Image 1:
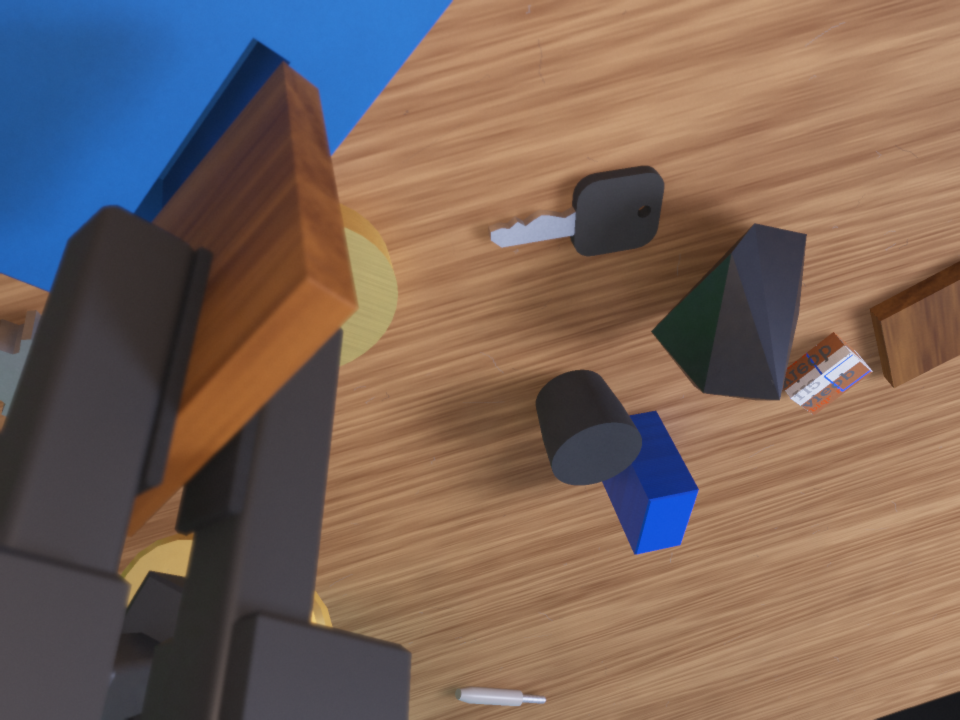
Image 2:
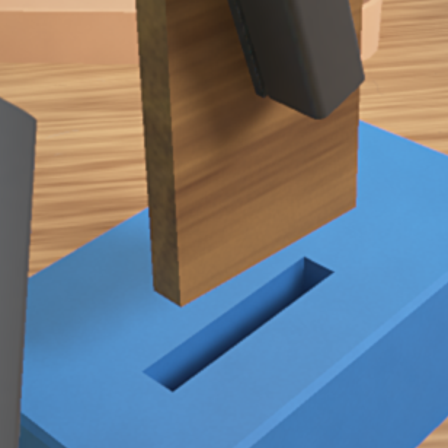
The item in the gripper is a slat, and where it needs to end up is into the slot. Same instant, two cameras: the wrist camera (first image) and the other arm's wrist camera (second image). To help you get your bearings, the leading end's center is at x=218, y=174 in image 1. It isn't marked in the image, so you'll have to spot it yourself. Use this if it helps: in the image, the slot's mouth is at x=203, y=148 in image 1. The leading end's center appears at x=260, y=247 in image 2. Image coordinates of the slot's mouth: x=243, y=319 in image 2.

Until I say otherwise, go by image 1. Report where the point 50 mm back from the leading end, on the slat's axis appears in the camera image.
x=212, y=374
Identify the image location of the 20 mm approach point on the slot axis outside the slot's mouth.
x=205, y=211
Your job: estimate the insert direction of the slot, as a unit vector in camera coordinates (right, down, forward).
[-0.24, -0.68, 0.69]
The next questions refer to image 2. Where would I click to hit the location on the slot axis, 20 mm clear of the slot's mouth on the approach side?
x=245, y=226
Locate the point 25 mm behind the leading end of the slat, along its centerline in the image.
x=258, y=119
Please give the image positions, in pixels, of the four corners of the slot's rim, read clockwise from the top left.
x=141, y=371, x=304, y=256, x=334, y=272, x=172, y=392
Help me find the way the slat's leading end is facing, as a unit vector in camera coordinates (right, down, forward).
[0.06, 0.90, 0.43]
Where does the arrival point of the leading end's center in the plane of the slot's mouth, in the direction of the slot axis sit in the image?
x=258, y=309
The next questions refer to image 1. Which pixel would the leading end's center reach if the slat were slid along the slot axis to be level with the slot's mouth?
x=216, y=133
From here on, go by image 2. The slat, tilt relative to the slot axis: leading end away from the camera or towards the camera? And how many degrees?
towards, 3.2 degrees
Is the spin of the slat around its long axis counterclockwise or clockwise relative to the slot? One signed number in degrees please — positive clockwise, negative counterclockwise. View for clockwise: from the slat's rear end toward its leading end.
4.0
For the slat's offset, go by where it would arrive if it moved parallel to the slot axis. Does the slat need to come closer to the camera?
Yes.
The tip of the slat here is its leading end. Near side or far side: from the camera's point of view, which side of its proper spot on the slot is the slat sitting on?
Far side
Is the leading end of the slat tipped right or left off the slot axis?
right
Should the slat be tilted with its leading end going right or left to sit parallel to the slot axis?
left
